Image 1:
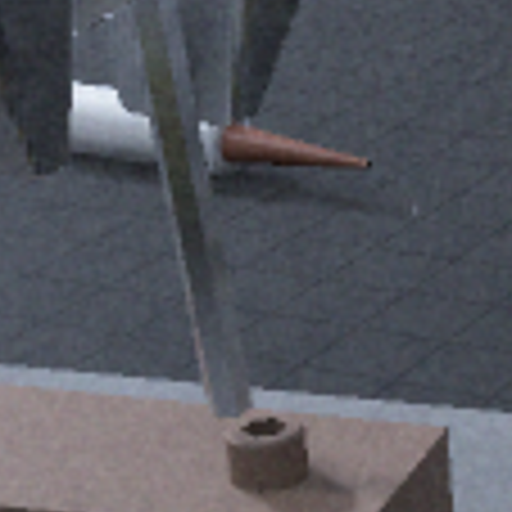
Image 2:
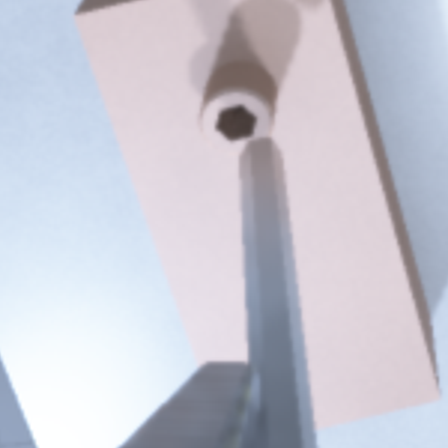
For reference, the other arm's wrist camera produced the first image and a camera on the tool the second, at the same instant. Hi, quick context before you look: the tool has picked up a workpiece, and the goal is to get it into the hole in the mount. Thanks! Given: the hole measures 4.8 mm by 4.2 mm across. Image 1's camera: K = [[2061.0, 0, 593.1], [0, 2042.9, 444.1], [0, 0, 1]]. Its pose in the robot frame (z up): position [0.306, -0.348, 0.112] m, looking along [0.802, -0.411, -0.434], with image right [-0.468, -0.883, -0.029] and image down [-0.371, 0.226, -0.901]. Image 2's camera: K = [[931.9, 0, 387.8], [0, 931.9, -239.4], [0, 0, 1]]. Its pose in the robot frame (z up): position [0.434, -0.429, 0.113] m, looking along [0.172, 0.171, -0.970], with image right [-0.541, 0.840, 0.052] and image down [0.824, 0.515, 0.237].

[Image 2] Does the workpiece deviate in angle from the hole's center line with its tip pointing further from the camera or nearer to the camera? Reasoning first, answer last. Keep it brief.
If it were straight, the workpiece would be seen about 37° from end-on
It's seen about 35° from end-on
Its tail end leans 37 - 35 = 2° nearer to the camera, so its tip points further from the camera
Answer: Further

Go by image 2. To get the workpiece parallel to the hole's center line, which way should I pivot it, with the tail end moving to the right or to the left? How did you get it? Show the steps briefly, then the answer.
Tip at [260, 153]
30 mm back along its center line: [280, 397]
If it were straight, that would be at [228, 411]
The difference has a component of 49.9 px to the right
At about 13.33 px/mm, that's 49.9 / 13.33 = 3.7 mm
Its tail end leans asin(3.7 / 30) = 7° that way, so its tip points to the left
Answer: Left

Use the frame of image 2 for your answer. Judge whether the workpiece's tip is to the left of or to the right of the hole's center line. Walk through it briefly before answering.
Tip at [260, 153], hole at [236, 123]
Gap along the axis ≈ 2.9 mm
Pushed straight in, it lands at [262, 136]
Its miss has a component of 28.0 px to the right
Scale that way ≈ 9.22 px/mm
Offset = 28.0 / 9.22 = 3.0 mm
Answer: Right

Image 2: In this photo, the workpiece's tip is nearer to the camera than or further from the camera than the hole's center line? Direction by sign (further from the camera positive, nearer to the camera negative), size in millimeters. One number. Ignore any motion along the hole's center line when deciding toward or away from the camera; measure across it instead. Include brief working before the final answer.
Image 2: tip at [260, 153], hole at [236, 123]
Image 1: tip at [231, 409], hole at [264, 427]
Let g be the gap along the axis, d the offset away from image 2's camera, and s the offset to the right in image 2
s ≈ 3.0 mm
In image 2 it looks 2.6 mm out along the axis: 0.58 g + 0.82 d - 0.02 s = 2.6
In image 1 it looks 2.2 mm out along the axis: 0.91 g + 0.32 d - 0.27 s = 2.2
Solving: g = 2.9 mm, d = 1.2 mm
Answer: 1.2
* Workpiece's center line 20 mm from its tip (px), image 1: [196, 235]
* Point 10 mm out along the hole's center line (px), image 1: [254, 338]
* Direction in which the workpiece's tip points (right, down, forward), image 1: [0.07, 0.84, 0.54]
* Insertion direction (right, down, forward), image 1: [0.03, 0.90, 0.43]
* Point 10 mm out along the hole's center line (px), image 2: [225, 185]
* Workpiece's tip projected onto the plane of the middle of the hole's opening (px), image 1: [234, 434]

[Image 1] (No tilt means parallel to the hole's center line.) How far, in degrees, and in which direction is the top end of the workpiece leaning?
4° to the left

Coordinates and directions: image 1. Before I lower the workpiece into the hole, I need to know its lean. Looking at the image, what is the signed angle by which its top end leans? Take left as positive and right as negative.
4°

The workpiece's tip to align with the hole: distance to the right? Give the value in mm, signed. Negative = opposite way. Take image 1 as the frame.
3.1

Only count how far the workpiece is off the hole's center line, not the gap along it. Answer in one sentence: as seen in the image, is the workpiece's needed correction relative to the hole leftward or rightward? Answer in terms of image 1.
Its needed correction is rightward.
